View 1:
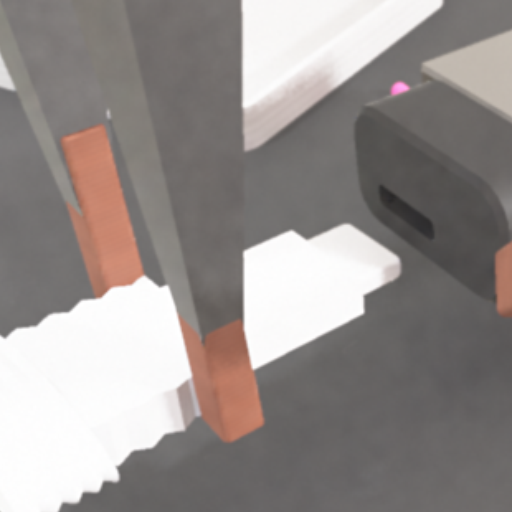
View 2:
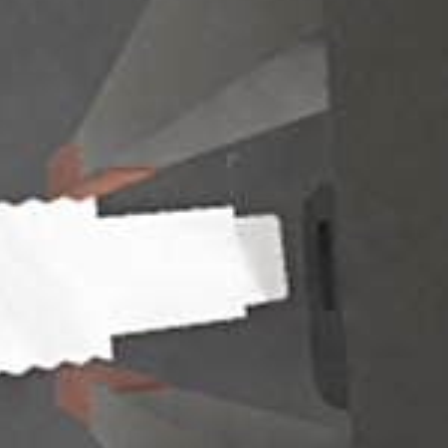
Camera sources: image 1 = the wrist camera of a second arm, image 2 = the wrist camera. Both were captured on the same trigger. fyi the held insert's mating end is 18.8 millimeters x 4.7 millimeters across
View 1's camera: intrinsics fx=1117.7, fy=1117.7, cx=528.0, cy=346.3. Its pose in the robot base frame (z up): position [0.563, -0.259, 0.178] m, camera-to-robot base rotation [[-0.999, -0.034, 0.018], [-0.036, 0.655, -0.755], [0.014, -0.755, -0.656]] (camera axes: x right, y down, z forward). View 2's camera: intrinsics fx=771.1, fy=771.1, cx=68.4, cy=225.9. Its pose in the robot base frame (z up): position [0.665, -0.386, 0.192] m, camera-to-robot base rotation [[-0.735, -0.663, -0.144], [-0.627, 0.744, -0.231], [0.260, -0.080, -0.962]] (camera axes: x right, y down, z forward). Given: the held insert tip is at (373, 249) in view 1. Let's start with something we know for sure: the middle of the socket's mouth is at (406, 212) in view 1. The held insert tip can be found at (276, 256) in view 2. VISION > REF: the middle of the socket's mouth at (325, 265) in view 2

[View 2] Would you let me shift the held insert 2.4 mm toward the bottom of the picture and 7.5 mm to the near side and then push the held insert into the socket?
No. Swing the held insert's tail end 4 deg toward the top of the picture and 2 deg to the far side, pivoting on its leading end. Then make that move, and guide it straight in.
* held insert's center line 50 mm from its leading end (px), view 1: (163, 349)
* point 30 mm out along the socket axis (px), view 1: (282, 267)
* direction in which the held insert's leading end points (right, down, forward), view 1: [0.71, -0.42, 0.56]
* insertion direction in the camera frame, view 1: [0.75, -0.42, 0.50]
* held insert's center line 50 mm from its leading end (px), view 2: (65, 280)
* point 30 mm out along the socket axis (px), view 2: (198, 271)
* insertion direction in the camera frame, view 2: [0.96, -0.03, 0.26]
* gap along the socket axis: 7.3 mm
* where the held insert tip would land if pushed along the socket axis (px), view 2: (305, 255)
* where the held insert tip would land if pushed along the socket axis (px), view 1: (401, 236)
